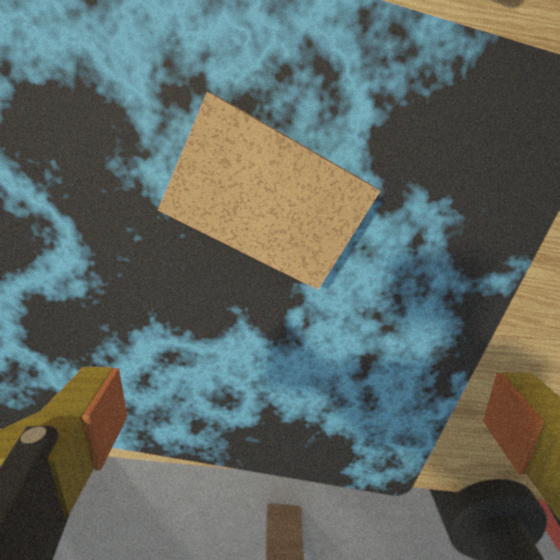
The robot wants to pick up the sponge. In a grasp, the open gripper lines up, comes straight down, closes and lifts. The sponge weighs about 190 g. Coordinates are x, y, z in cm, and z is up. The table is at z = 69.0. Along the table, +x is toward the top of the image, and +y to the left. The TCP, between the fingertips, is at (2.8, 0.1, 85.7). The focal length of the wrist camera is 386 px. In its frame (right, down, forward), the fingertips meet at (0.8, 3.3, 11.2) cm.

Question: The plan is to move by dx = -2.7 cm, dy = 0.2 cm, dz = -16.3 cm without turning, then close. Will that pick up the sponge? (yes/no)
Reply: no

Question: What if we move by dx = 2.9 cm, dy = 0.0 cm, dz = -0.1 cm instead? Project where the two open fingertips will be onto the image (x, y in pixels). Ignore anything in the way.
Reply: (107, 300) and (510, 306)

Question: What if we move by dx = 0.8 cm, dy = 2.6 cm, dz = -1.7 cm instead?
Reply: (58, 336) and (386, 341)

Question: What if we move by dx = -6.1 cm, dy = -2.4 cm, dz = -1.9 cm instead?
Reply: (226, 484) and (492, 487)

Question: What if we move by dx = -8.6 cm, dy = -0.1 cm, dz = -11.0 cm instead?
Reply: (209, 388) and (375, 390)

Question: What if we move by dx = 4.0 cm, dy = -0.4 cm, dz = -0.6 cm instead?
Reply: (124, 255) and (523, 261)

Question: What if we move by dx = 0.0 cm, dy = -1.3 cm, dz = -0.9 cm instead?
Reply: (177, 373) and (515, 377)

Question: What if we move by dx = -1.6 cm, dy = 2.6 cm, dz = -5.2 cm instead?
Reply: (113, 343) and (359, 347)
